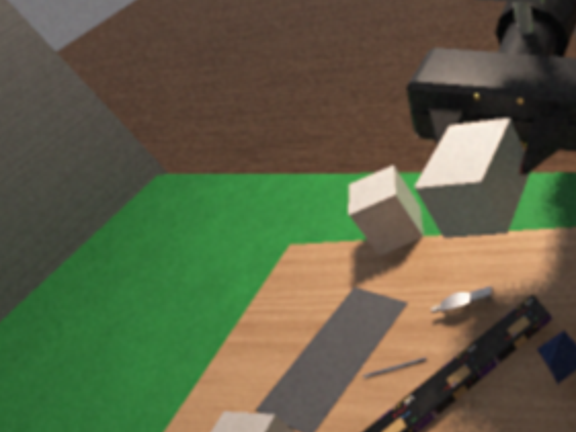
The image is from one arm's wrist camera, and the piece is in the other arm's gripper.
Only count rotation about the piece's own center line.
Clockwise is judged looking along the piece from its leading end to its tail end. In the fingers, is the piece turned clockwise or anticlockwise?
anticlockwise
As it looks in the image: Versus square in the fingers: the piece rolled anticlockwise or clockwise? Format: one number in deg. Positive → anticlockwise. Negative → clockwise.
17
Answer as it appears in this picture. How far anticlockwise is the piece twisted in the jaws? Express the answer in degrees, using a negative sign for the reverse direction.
17
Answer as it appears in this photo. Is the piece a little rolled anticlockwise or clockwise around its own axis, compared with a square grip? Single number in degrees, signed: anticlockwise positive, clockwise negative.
17
